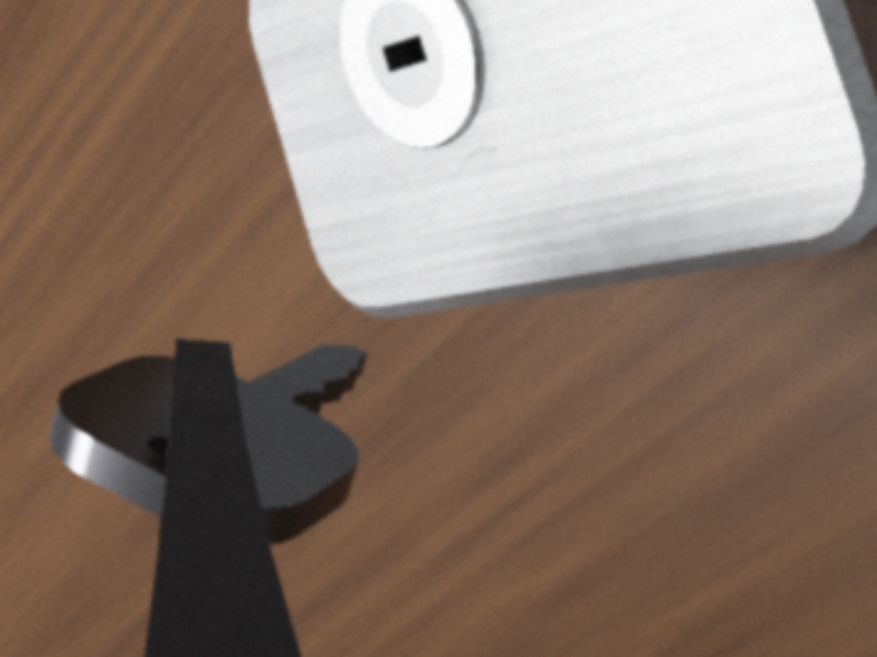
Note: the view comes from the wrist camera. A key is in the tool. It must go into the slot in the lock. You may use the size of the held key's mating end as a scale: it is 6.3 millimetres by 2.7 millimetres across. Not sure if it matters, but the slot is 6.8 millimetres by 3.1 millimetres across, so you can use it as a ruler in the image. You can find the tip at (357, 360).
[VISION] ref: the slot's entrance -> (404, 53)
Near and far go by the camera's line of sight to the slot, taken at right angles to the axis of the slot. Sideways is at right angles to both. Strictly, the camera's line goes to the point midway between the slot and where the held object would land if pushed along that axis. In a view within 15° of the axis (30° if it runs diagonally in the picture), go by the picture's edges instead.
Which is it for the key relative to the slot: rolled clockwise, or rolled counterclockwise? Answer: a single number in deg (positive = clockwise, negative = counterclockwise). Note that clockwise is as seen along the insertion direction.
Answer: +33.8

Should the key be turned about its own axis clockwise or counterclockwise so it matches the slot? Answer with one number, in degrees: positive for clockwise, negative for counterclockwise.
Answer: -33.8

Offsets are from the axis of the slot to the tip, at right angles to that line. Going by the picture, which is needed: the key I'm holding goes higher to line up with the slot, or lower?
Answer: higher

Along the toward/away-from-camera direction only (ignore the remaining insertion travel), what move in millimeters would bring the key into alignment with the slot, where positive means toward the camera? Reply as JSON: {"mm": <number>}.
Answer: {"mm": 14.6}

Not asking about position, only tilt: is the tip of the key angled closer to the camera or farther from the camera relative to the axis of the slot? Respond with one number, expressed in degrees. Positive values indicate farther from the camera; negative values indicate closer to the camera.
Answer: +24.0

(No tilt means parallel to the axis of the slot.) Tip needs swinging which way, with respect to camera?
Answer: Toward the camera.

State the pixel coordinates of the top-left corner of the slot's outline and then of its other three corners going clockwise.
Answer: (381, 46), (420, 33), (428, 61), (389, 73)

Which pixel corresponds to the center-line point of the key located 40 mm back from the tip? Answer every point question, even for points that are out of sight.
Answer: (178, 458)

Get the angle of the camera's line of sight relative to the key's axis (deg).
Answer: 28.2°

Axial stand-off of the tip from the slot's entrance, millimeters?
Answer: 8.6 mm

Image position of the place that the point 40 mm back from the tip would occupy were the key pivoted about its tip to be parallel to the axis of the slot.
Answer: (60, 478)

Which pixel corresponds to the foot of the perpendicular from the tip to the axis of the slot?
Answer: (348, 68)

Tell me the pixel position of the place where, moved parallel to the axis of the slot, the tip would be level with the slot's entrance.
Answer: (412, 338)
